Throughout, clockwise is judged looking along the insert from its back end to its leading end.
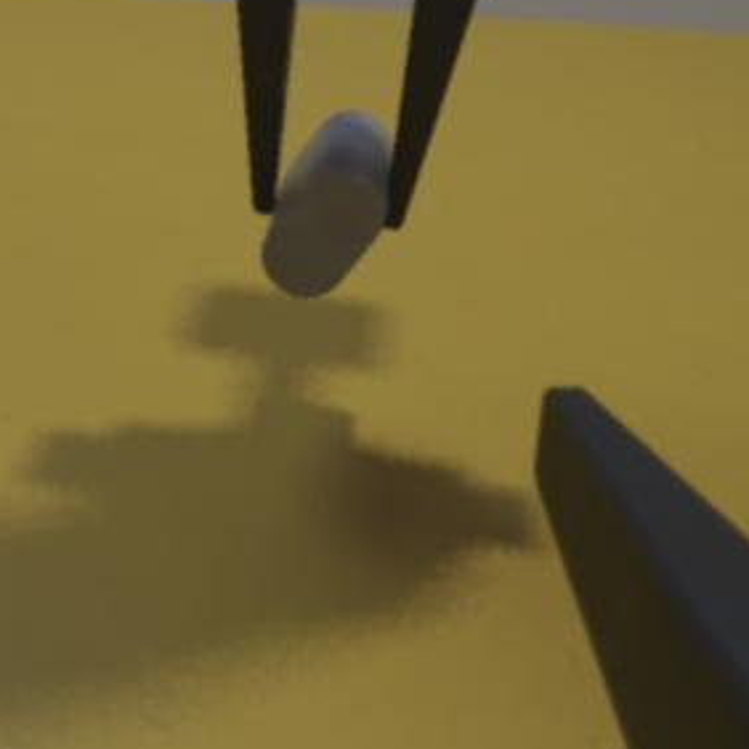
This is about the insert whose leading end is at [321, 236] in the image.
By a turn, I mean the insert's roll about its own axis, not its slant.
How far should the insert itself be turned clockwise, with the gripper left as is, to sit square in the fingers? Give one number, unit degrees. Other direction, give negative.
31
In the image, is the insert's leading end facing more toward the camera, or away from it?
toward
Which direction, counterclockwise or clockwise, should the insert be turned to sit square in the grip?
clockwise
